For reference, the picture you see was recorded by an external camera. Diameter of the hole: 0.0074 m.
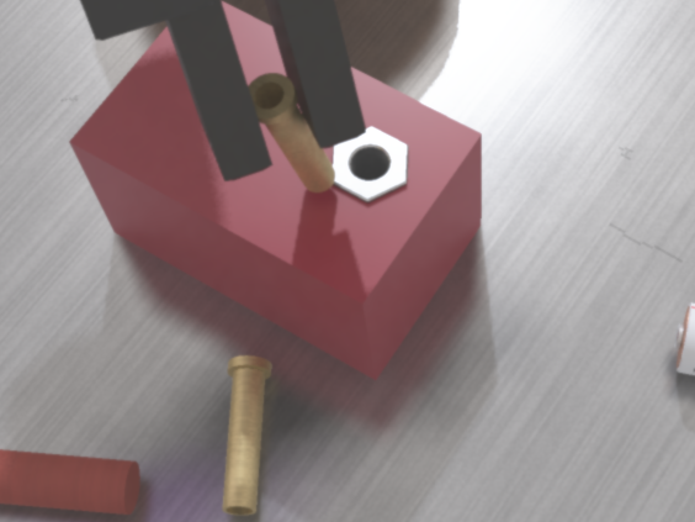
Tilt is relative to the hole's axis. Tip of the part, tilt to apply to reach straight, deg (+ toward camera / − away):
3°
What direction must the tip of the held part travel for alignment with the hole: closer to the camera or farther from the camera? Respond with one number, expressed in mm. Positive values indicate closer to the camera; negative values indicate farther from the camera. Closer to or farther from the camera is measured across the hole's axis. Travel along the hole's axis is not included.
-2.4
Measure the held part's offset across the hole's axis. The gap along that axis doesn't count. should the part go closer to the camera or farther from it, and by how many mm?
farther from the camera, 2.4 mm
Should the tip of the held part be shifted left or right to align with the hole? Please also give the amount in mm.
Right, 9.8 mm
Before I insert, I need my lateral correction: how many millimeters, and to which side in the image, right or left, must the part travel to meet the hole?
9.8 mm, right
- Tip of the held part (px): (319, 176)
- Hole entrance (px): (369, 162)
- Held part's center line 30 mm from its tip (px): (270, 97)
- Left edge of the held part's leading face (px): (302, 180)
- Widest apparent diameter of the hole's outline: 39 px
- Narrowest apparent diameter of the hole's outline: 33 px
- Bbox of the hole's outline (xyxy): [350, 145, 389, 179]
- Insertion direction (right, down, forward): [-0.01, 0.43, 0.91]
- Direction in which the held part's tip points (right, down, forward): [0.16, 0.35, 0.92]
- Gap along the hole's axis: 1.6 mm
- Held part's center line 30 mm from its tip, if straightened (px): (300, 84)
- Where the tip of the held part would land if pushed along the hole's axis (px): (320, 181)
